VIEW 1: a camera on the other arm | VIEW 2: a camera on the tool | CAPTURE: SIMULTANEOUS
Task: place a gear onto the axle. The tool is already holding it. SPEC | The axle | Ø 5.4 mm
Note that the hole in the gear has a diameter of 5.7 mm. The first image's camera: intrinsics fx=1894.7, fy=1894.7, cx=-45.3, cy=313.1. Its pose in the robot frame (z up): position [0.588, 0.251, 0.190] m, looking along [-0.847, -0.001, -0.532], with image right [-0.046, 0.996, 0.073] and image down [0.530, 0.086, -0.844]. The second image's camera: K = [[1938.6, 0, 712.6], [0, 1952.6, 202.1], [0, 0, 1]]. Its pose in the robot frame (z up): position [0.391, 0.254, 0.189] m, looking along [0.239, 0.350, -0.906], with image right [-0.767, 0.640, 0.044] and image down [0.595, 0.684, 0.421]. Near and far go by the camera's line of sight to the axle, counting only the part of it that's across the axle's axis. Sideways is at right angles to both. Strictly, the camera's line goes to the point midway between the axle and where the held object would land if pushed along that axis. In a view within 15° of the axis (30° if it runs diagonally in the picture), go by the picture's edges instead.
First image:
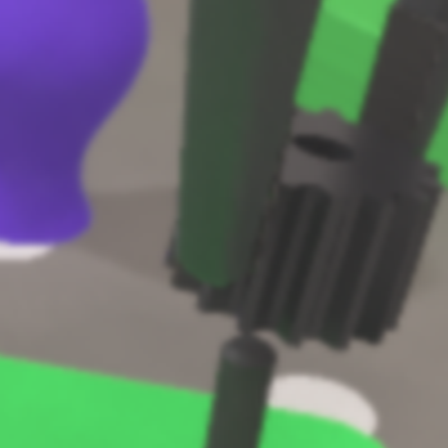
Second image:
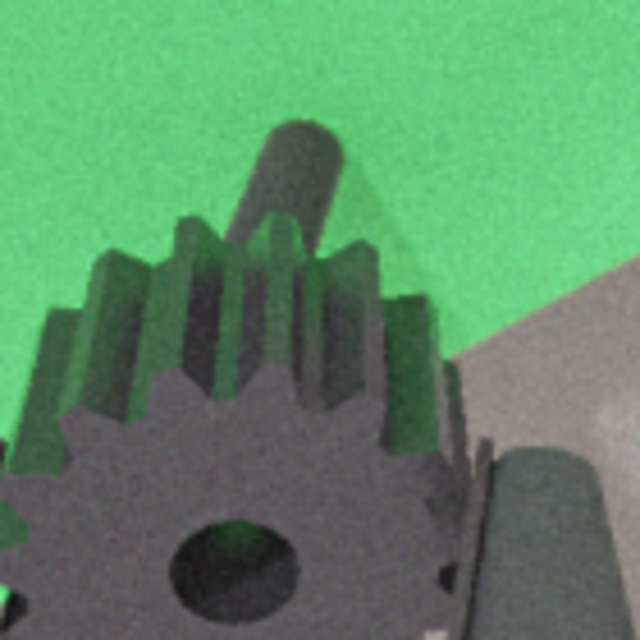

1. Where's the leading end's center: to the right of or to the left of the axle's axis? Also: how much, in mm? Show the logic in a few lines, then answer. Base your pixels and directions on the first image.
Leading end at [280, 290], axle at [250, 345]
Gap along the axis ≈ 6.1 mm
Pushed straight on, it lands at [269, 346]
Its miss has a component of 19.0 px to the right
Scale that way ≈ 10.89 px/mm
Offset = 19.0 / 10.89 = 1.7 mm
Final answer: right, 1.7 mm
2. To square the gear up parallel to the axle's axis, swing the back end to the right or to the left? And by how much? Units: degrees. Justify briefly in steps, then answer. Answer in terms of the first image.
Leading end at [280, 290]
10 mm back along its center line: [309, 192]
If it were straight, that would be at [298, 194]
The difference has a component of 10.5 px to the right
At about 11.44 px/mm, that's 10.5 / 11.44 = 0.9 mm
Its back end leans asin(0.9 / 10) = 5° that way, so its leading end points to the left
Final answer: left, 5 deg
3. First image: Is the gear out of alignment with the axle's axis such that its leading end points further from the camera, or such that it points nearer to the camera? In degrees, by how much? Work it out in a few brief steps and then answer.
If it were straight, the gear would be seen about 60° from end-on
It's seen about 66° from end-on
Its back end leans 66 - 60 = 6° further from the camera, so its leading end points nearer to the camera
Final answer: nearer, 6 deg
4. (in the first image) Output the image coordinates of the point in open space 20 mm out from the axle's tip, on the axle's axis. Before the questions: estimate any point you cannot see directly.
[286, 153]
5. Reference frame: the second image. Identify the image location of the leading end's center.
[247, 400]
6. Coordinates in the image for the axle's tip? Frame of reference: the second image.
[243, 320]
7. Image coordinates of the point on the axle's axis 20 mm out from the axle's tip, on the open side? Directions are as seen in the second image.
[164, 536]
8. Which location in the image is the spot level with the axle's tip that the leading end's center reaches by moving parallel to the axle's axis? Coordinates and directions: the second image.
[267, 342]
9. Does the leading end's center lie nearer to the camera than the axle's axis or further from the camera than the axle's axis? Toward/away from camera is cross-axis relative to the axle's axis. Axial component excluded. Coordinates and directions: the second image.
further
